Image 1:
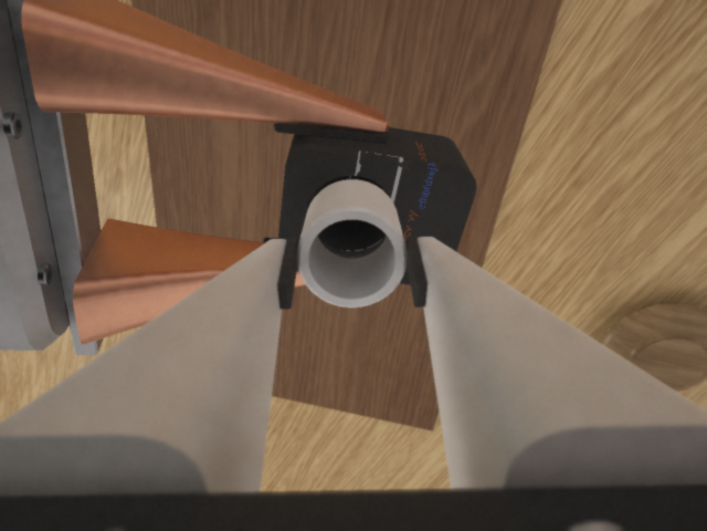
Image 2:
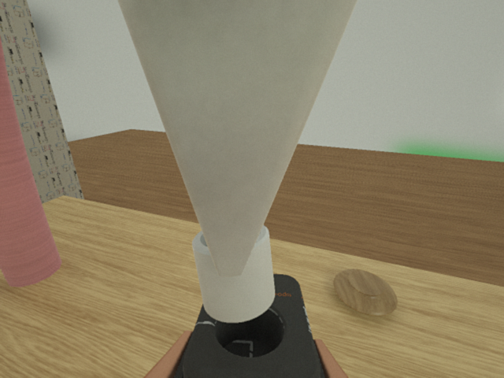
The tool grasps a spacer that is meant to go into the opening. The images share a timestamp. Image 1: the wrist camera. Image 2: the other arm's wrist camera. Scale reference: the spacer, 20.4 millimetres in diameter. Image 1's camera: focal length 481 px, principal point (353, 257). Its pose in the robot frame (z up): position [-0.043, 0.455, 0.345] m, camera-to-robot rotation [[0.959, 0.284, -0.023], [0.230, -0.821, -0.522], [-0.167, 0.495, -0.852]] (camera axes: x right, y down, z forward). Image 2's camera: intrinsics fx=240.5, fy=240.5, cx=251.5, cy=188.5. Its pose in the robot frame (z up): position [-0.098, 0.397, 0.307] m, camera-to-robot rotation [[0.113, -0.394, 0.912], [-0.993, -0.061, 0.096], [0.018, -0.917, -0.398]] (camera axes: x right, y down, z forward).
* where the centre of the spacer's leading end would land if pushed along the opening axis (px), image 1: (351, 204)
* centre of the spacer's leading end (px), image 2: (239, 294)
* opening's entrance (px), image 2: (249, 323)
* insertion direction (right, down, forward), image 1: [-0.01, -0.54, 0.84]
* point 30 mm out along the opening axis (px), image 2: (253, 229)
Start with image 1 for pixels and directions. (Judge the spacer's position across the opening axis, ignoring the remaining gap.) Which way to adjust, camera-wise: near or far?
Far.
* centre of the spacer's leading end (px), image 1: (352, 225)
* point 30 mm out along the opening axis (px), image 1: (352, 291)
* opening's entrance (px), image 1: (351, 216)
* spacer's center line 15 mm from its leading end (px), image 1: (352, 252)
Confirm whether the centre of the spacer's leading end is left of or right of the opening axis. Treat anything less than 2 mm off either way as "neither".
neither
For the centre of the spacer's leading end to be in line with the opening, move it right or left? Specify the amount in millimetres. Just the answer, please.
left, 0.1 mm
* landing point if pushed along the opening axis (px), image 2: (238, 324)
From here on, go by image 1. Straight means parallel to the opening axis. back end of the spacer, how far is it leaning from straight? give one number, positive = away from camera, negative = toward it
-9°
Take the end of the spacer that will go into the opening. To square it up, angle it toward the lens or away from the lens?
Toward the lens
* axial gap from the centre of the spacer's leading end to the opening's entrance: 10.1 mm
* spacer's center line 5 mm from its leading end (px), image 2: (237, 279)
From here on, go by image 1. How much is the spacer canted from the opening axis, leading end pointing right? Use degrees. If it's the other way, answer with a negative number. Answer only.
0
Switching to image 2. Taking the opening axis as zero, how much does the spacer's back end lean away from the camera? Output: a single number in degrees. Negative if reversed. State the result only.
-2
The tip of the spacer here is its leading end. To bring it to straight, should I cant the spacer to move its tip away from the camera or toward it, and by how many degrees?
Tip toward the camera, 2°
